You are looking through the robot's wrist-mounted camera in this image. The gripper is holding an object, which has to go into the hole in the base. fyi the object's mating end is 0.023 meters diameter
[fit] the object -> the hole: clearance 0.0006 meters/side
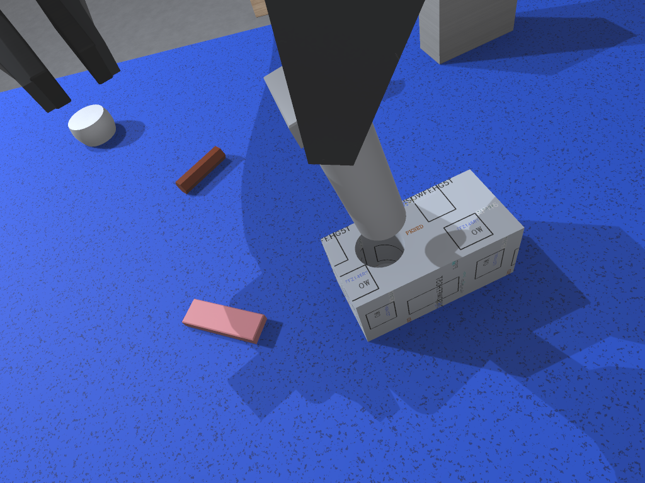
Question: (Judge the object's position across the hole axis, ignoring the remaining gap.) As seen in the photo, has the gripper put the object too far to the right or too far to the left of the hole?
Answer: It has put it too far to the right.
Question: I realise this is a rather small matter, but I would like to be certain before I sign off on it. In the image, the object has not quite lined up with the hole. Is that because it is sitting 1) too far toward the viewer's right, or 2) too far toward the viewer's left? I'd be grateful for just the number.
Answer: 1
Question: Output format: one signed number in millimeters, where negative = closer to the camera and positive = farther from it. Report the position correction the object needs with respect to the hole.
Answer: -3
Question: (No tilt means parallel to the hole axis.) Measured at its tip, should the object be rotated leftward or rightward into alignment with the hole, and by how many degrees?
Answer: Leftward, 8°
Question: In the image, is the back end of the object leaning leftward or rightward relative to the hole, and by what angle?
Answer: Leftward, 8°
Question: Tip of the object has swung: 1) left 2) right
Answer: 2
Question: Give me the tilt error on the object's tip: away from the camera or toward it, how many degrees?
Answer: Away from the camera, 5°
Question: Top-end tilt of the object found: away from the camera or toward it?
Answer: The top end is tilted 5° toward the camera.
